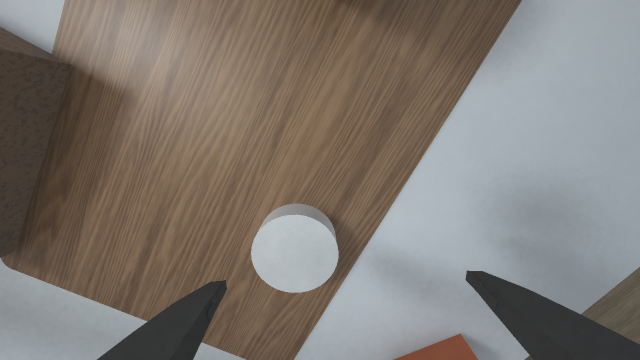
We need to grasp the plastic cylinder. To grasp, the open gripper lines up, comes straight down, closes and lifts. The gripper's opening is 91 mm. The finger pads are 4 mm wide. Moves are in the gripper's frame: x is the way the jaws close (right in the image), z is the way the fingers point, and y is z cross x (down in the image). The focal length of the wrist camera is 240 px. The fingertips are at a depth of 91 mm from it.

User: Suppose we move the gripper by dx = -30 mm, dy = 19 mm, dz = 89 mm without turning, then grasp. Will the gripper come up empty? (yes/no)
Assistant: no

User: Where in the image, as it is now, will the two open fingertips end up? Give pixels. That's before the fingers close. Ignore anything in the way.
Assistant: (232, 229) and (352, 224)

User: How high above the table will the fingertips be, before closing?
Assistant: 6 mm

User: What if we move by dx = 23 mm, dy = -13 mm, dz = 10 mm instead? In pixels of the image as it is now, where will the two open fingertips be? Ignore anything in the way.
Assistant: (289, 238) and (510, 230)

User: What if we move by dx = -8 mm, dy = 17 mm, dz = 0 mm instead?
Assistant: (212, 323) and (441, 313)

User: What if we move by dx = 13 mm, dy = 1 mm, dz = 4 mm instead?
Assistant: (263, 279) and (492, 270)

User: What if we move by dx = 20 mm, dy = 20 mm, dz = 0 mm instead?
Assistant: (284, 326) and (510, 317)

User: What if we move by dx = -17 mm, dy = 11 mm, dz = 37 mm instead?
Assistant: (221, 258) and (390, 251)

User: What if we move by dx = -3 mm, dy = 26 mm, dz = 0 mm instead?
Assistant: (227, 341) and (451, 332)

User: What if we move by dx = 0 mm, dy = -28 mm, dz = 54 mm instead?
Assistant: (254, 178) and (413, 173)
